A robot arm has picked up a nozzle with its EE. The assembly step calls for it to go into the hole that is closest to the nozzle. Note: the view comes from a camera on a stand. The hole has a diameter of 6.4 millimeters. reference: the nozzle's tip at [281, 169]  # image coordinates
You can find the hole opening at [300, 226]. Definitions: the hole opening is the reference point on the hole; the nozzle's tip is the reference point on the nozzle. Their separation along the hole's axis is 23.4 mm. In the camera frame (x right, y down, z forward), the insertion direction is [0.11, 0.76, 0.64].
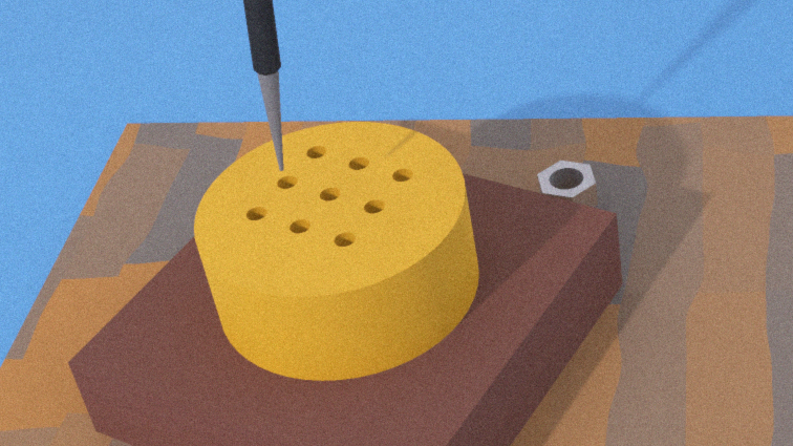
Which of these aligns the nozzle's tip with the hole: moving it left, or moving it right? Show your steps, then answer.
Tip at [281, 169], hole at [300, 226]
Gap along the axis ≈ 23.4 mm
Pushed straight in, it lands at [297, 231]
Its miss has a component of 3.8 px left
Scale that way ≈ 3.38 px/mm
Offset = 3.8 / 3.38 = 1.1 mm
Answer: right
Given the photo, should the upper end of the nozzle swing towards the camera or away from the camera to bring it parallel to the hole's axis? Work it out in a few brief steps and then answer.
If it were straight, the nozzle would be seen about 54° from end-on
It's seen about 58° from end-on
Its upper end leans 58 - 54 = 4° away from the camera, so its tip points towards the camera
Answer: towards
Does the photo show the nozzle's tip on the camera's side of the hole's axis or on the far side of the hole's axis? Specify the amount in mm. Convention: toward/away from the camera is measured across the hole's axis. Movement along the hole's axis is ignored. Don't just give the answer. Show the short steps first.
Tip at [281, 169], hole at [300, 226]
Gap along the axis ≈ 23.4 mm
Pushed straight in, it lands at [297, 231]
Its miss has a component of 4.6 px towards the camera
Scale that way ≈ 2.08 px/mm
Offset = 4.6 / 2.08 = 2.2 mm
Answer: camera's side, 2.2 mm
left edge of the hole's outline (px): [289, 229]
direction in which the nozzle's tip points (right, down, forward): [0.04, 0.83, 0.56]
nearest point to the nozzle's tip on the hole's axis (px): [284, 164]
